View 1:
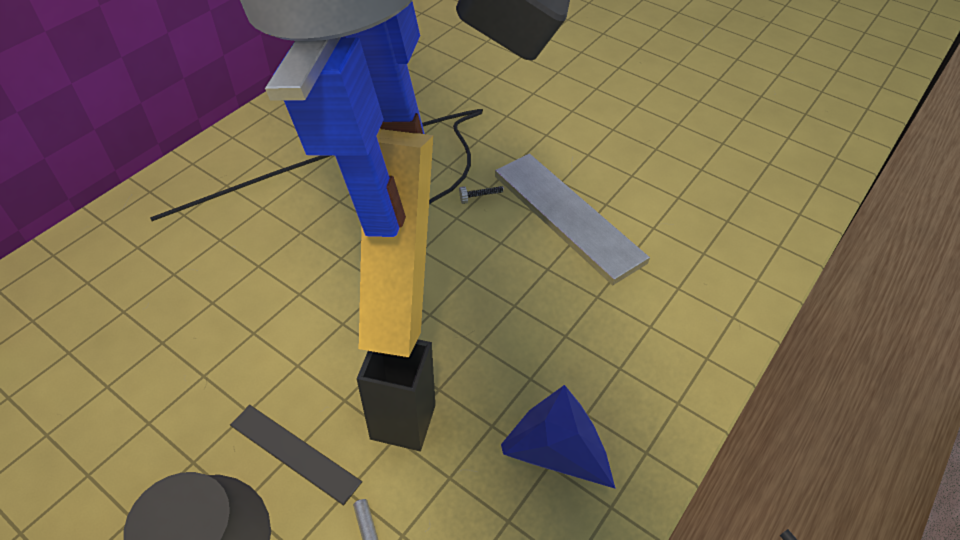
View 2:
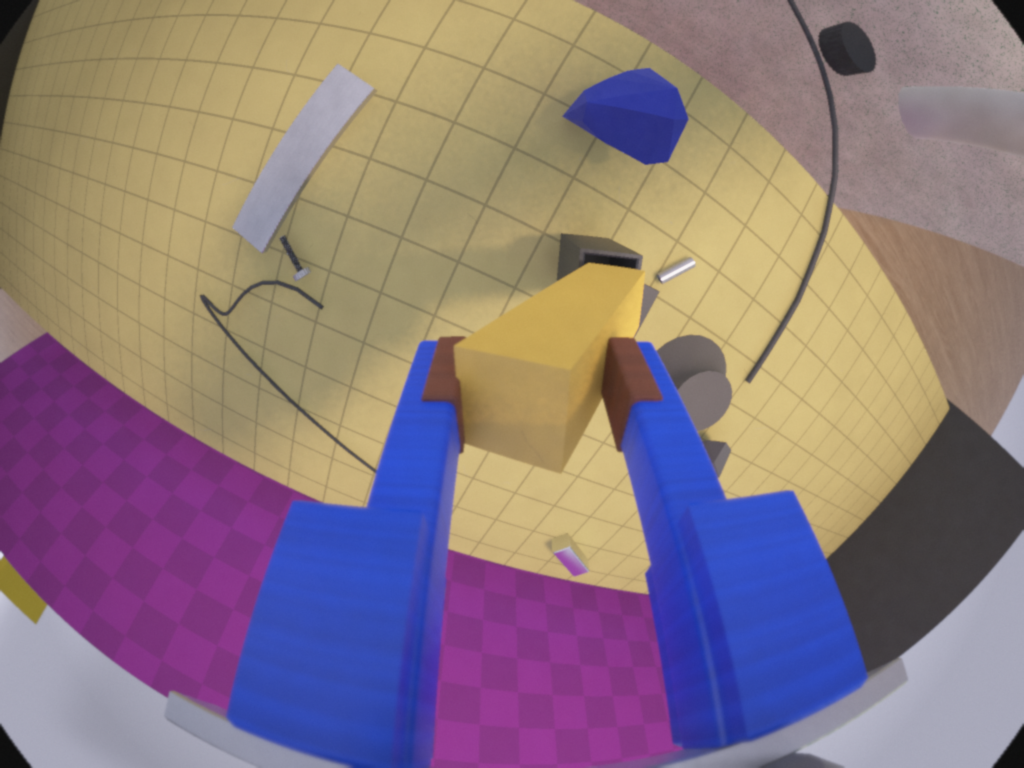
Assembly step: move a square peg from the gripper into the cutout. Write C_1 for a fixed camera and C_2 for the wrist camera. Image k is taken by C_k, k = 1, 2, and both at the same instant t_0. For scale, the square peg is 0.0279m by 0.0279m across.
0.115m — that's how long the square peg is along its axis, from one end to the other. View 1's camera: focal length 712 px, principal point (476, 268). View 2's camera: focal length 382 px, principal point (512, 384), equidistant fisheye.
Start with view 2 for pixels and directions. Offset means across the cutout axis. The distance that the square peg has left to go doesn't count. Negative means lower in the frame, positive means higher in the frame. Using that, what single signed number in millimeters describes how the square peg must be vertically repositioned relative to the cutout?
+1 mm
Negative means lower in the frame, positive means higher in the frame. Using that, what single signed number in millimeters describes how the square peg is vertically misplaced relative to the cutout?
-1 mm
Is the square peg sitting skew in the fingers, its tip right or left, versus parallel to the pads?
Right
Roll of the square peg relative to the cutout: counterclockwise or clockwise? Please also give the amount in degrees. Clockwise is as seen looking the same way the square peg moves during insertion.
Counterclockwise, 3 deg
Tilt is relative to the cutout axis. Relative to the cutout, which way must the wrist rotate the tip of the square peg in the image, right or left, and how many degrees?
Left, 27 degrees
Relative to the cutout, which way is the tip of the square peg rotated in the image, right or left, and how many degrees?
Right, 27 degrees
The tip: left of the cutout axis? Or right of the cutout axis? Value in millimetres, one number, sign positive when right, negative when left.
-1
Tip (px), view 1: (390, 340)
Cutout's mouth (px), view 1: (394, 360)
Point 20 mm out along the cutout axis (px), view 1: (392, 340)
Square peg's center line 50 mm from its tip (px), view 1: (394, 258)
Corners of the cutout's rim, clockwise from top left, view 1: (379, 335), (425, 345), (411, 386), (362, 375)
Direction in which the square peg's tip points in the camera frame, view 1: [-0.09, 0.91, 0.40]
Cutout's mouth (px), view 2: (608, 283)
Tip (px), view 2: (614, 294)
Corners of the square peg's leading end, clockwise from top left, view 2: (588, 262), (645, 270), (638, 326), (585, 316)
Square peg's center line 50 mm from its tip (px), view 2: (586, 325)
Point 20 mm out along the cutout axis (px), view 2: (618, 293)
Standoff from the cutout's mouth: 17 mm
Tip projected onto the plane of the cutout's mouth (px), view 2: (605, 285)
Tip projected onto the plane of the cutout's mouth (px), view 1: (392, 357)
